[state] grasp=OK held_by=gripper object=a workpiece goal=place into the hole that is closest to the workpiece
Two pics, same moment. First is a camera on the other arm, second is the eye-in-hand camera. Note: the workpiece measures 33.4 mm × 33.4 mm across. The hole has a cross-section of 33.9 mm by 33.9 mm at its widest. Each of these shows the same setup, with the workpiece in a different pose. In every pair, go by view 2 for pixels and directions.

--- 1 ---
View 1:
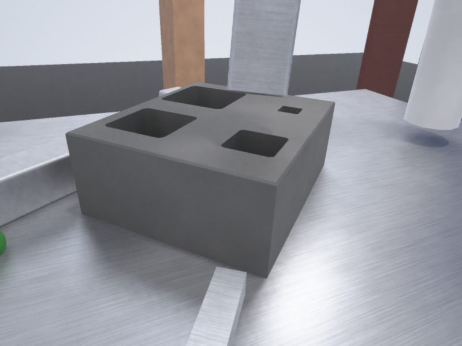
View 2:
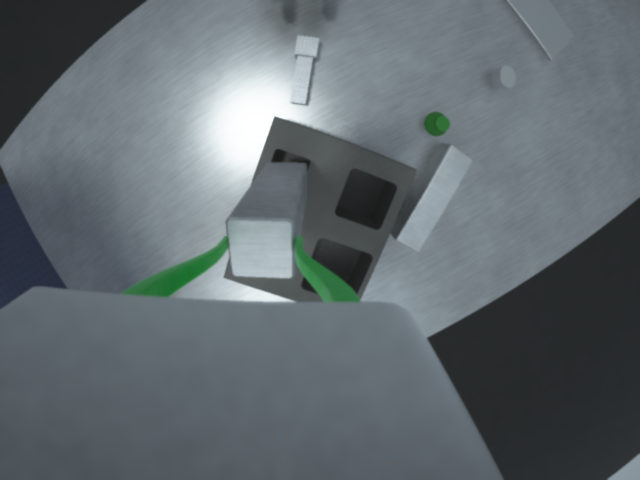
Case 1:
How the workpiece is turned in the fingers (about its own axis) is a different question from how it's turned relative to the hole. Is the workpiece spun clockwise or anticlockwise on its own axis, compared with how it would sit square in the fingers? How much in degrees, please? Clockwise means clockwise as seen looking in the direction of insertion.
0°
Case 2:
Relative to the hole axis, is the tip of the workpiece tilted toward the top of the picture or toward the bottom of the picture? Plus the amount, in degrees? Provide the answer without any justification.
up, 8°
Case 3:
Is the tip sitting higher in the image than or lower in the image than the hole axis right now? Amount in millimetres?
lower, 5 mm
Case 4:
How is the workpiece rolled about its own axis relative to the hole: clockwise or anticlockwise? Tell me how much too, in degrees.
anticlockwise, 19°
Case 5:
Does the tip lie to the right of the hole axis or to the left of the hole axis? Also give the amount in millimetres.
right, 1 mm
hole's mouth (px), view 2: [287, 171]
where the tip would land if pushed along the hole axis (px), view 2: [288, 177]
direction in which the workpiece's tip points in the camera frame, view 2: [0.02, -0.44, 0.90]

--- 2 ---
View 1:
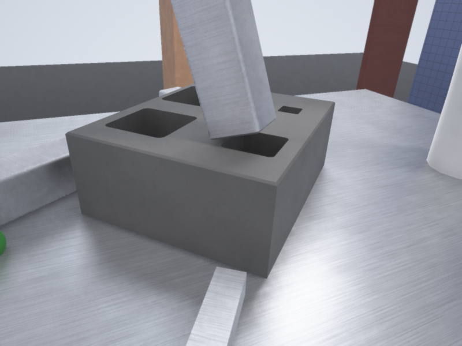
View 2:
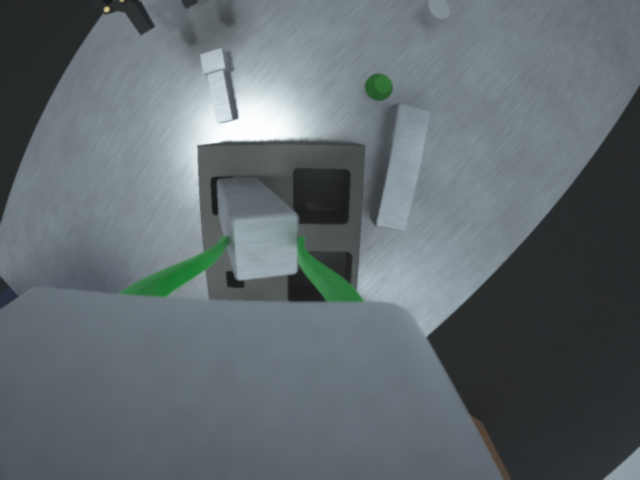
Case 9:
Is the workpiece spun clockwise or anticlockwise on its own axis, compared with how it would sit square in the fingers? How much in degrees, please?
0°
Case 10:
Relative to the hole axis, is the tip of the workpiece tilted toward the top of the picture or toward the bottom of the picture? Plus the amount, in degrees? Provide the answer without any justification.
up, 2°
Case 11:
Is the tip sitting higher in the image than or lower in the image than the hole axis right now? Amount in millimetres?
0 mm
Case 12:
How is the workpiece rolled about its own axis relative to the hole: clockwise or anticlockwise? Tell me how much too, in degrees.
0°
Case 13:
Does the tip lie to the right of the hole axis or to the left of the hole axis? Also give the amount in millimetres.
right, 8 mm
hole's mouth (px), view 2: [230, 196]
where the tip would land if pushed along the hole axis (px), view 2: [239, 195]
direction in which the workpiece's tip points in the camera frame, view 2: [-0.35, -0.32, 0.88]

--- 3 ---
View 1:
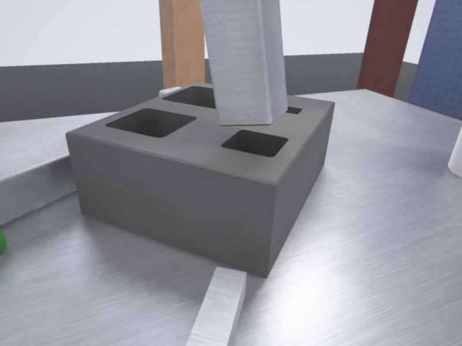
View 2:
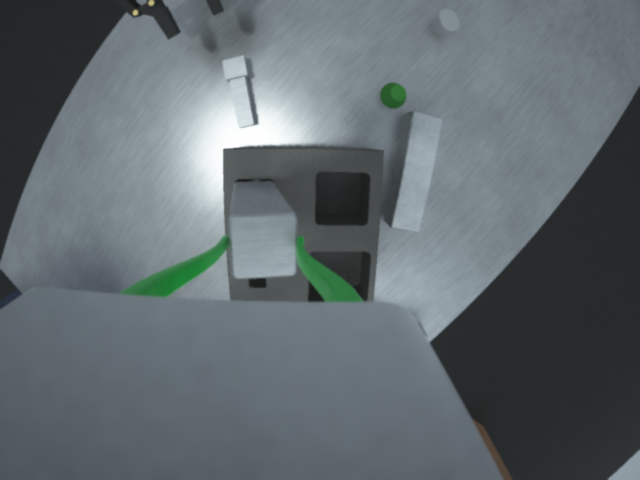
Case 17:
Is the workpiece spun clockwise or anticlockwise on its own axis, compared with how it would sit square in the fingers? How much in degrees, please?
0°
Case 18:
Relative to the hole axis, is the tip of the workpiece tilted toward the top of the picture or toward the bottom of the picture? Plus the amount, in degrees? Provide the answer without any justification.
up, 1°
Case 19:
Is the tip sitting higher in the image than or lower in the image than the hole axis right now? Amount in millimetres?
0 mm
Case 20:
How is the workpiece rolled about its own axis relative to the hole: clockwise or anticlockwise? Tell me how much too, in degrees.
0°
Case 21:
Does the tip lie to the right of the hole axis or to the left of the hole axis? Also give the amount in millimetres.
right, 2 mm
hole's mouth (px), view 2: [254, 198]
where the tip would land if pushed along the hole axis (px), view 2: [256, 198]
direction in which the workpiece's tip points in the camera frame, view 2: [-0.23, -0.30, 0.93]
